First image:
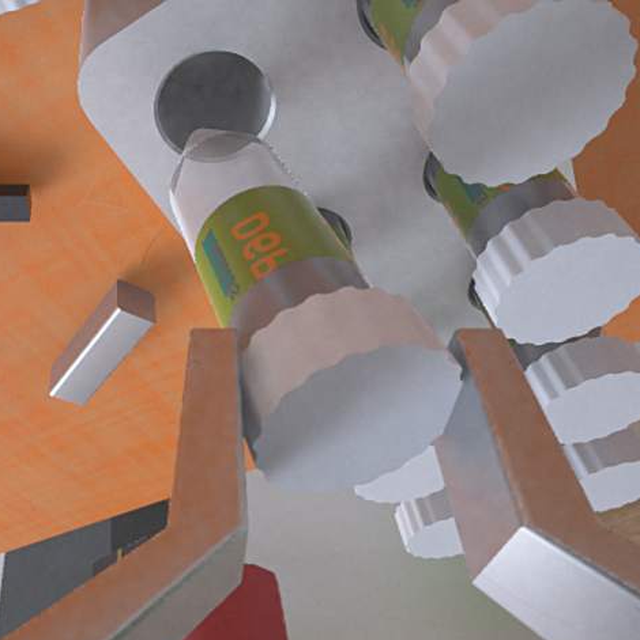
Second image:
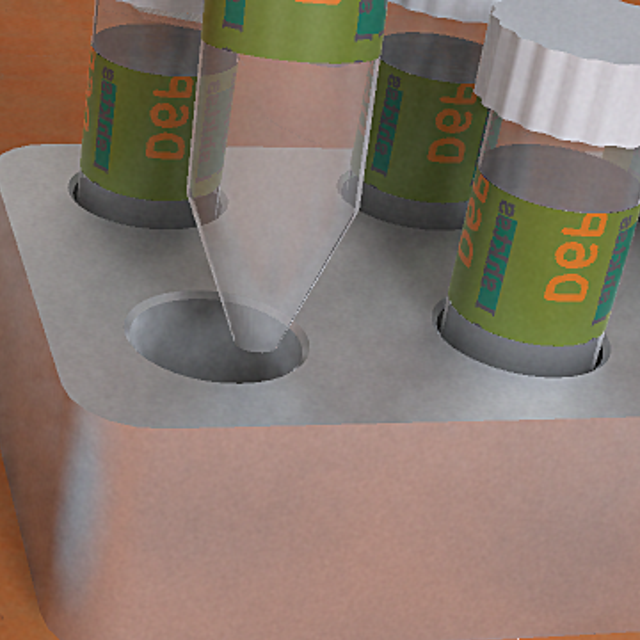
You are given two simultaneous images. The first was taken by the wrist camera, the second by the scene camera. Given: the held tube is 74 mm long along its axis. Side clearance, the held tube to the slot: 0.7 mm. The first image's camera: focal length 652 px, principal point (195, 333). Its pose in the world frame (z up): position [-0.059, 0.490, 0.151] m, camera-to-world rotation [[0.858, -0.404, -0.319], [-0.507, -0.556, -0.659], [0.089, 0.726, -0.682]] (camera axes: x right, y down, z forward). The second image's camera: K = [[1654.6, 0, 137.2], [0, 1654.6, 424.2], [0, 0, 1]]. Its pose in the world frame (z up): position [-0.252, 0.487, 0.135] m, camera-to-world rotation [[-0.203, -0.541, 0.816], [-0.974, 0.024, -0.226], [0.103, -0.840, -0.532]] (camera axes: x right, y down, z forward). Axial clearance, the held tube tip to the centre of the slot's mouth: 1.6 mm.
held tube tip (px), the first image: (200, 141)
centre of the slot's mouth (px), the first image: (215, 109)
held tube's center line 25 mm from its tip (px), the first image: (237, 206)
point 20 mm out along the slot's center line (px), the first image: (227, 166)
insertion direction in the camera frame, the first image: [-0.09, -0.73, 0.68]
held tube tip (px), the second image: (255, 345)
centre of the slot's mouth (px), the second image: (216, 334)
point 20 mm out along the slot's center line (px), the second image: (238, 189)
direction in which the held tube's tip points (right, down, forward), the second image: [-0.08, 0.92, 0.38]
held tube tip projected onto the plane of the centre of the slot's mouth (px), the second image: (253, 355)
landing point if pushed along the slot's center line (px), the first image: (200, 136)
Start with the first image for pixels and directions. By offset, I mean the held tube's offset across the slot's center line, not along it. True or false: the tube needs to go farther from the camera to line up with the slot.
False
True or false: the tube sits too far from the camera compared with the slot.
True
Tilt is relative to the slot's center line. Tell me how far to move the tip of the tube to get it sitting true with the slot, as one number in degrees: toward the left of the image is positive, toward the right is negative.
-10°
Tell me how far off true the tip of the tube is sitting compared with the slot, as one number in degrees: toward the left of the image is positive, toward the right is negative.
10°
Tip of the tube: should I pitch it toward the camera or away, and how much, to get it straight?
Toward, 2°
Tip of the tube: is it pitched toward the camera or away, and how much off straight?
Away, 2°
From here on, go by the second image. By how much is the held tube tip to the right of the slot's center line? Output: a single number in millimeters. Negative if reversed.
5.0
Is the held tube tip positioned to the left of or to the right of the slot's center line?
right
